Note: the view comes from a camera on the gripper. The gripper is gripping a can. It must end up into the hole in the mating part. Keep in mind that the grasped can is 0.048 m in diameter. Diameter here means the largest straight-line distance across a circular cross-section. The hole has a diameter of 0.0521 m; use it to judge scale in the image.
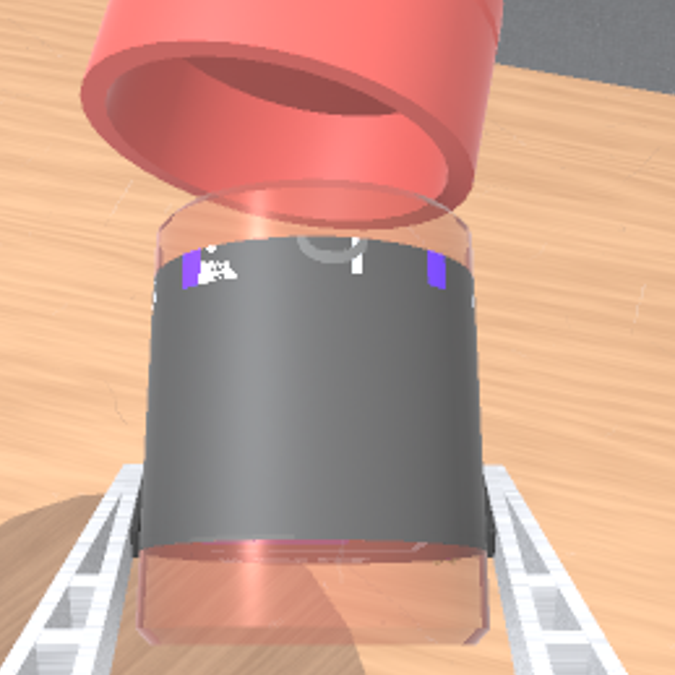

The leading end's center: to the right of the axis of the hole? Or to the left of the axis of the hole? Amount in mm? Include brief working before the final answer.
Leading end at [314, 230], hole at [275, 148]
Gap along the axis ≈ 8.1 mm
Pushed straight in, it lands at [325, 183]
Its miss has a component of 56.6 px to the right
Scale that way ≈ 6.53 px/mm
Offset = 56.6 / 6.53 = 8.7 mm
Answer: right, 8.7 mm
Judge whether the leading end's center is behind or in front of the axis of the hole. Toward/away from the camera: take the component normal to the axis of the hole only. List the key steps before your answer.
Leading end at [314, 230], hole at [275, 148]
Gap along the axis ≈ 8.1 mm
Pushed straight in, it lands at [325, 183]
Its miss has a component of 23.1 px away from the viewer
Scale that way ≈ 2.6 px/mm
Offset = 23.1 / 2.6 = 8.9 mm
Answer: behind
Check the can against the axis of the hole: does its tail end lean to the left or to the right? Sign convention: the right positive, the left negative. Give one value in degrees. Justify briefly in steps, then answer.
Leading end at [314, 230]
50 mm back along its center line: [313, 572]
If it were straight, that would be at [237, 562]
The difference has a component of 76.0 px to the right
At about 7.23 px/mm, that's 76.0 / 7.23 = 10.5 mm
Its tail end leans asin(10.5 / 50) = 12° that way, so its leading end points to the left
Answer: +12
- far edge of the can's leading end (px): [300, 272]
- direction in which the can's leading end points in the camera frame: [0.00, -0.93, 0.36]
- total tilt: 12 deg
